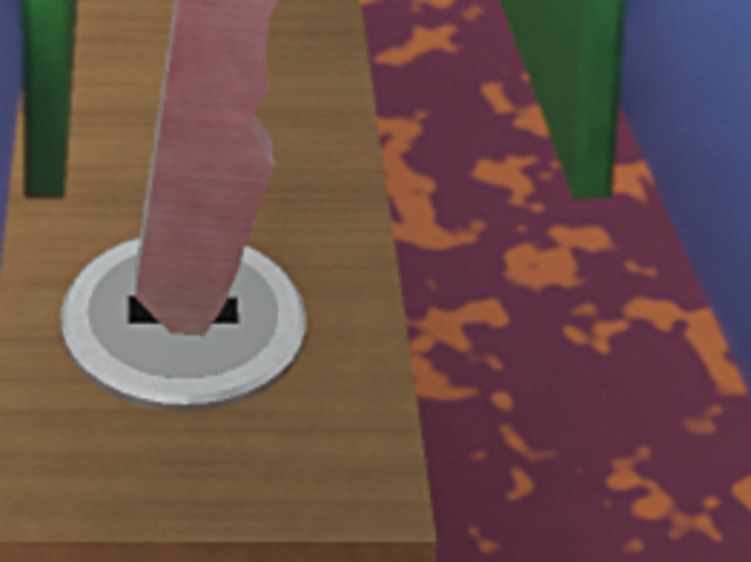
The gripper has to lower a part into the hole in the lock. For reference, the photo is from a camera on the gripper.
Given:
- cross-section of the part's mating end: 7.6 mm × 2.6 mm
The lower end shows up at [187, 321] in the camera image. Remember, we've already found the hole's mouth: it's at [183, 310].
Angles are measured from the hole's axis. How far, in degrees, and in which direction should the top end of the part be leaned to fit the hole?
6.5° to the left

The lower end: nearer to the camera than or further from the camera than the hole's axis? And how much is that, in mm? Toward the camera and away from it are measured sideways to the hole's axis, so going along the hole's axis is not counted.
nearer, 8.7 mm
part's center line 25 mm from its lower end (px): [237, 15]
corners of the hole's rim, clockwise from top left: [128, 296], [237, 296], [239, 324], [127, 324]
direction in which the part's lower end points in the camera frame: [-0.11, 0.87, 0.48]
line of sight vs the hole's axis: 47.6°
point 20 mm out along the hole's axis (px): [185, 83]
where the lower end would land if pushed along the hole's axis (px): [186, 399]
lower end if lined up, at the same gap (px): [184, 234]
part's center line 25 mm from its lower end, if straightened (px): [190, 11]
